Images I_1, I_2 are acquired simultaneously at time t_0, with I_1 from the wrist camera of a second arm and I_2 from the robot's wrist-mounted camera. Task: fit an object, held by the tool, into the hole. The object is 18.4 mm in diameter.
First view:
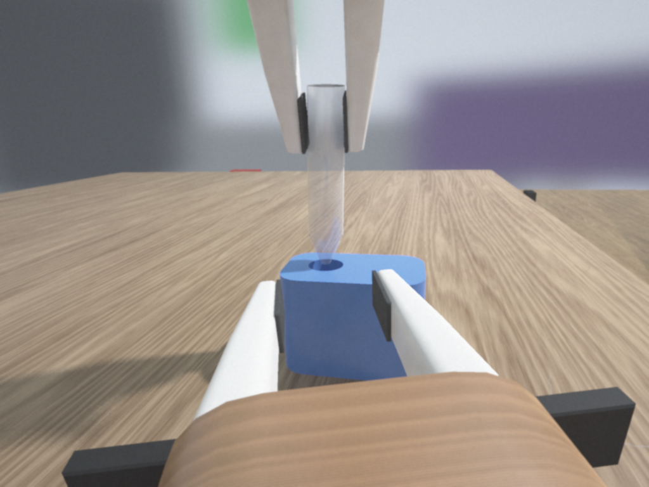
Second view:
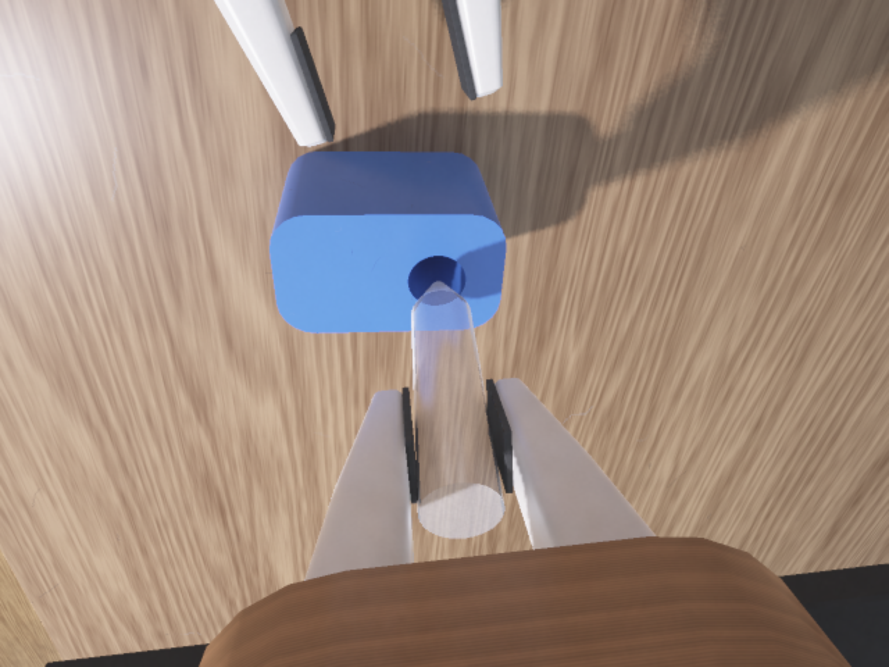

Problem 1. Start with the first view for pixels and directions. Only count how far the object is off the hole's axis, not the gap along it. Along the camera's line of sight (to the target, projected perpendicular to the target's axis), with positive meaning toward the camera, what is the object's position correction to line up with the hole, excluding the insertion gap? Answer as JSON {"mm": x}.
{"mm": 2.3}

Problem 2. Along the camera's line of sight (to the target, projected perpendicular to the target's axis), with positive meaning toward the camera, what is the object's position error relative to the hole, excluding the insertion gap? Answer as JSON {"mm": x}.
{"mm": -2.3}

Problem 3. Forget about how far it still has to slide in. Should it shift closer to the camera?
Yes

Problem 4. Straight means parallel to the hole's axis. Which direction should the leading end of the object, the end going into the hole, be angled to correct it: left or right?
right

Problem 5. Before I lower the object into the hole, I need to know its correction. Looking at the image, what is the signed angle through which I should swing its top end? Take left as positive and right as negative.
2°
